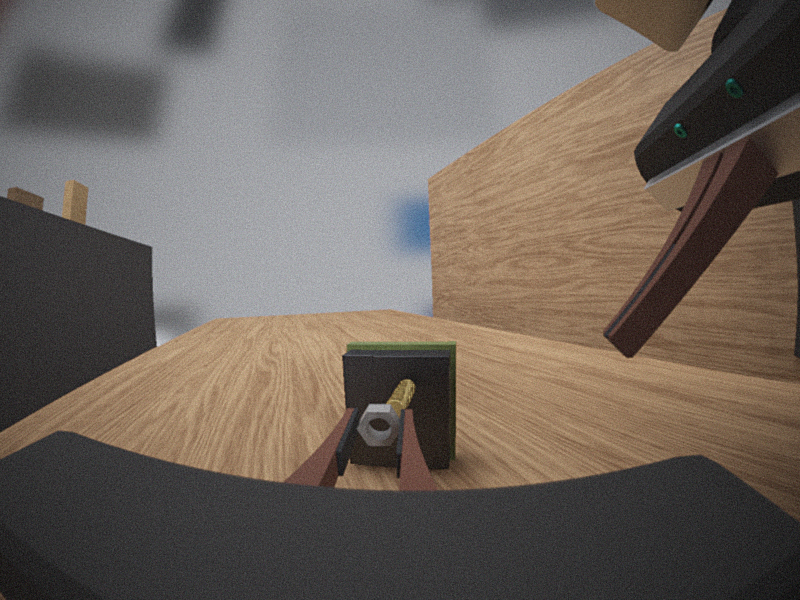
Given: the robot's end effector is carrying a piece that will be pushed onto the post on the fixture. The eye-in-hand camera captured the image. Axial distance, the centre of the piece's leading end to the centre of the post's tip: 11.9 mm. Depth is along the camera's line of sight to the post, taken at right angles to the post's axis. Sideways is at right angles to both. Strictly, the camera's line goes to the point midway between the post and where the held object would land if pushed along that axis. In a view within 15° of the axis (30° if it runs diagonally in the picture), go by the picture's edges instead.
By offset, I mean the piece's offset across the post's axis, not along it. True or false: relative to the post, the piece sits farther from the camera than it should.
True
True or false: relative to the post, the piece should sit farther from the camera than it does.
False
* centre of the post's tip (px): [394, 409]
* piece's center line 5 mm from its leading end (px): [379, 427]
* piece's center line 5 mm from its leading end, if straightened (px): [377, 426]
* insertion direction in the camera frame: [0.18, -0.05, 0.98]
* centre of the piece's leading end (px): [380, 421]
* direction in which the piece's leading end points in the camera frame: [0.04, -0.09, 1.00]
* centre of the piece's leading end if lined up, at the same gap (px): [388, 421]
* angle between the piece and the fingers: 0 degrees
